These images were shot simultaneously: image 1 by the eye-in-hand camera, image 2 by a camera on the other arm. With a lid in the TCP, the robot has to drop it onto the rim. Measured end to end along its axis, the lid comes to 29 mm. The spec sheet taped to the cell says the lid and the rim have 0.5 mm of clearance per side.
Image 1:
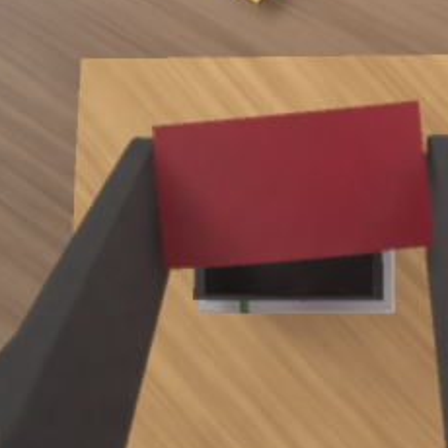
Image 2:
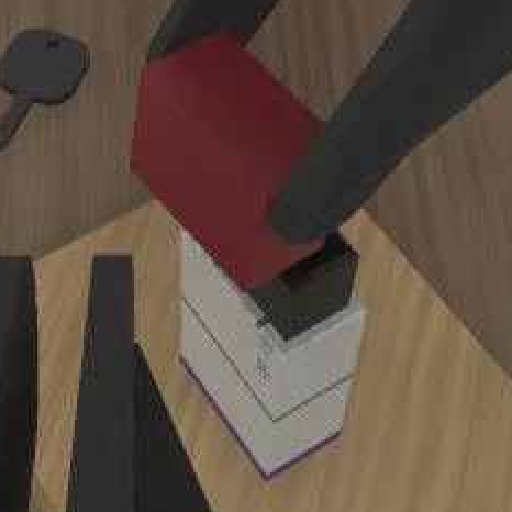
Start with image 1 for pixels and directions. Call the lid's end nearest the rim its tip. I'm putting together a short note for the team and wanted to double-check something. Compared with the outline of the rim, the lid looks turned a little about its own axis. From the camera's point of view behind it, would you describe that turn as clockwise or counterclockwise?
Counterclockwise

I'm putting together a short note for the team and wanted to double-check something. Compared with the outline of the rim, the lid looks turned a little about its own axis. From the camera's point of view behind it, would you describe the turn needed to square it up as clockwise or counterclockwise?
Clockwise

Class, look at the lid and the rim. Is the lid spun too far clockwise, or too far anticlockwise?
anticlockwise

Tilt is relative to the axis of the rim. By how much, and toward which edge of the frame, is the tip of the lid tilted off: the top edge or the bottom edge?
7° toward the top edge

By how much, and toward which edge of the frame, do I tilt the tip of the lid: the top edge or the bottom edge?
7° toward the bottom edge

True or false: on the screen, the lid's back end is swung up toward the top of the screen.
False

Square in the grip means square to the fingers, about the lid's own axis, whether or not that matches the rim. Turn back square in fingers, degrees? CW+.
+5°

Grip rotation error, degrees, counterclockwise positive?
+5°

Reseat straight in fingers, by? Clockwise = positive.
+5°

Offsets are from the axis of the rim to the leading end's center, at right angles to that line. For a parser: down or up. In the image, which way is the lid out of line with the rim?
up

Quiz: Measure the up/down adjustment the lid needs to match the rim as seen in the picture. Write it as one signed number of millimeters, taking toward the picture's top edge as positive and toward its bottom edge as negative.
-11.2 mm

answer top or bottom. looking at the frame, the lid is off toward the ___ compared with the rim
top

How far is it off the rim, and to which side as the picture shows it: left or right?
3.0 mm to the right

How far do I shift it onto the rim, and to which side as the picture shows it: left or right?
3.0 mm to the left

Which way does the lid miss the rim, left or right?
right
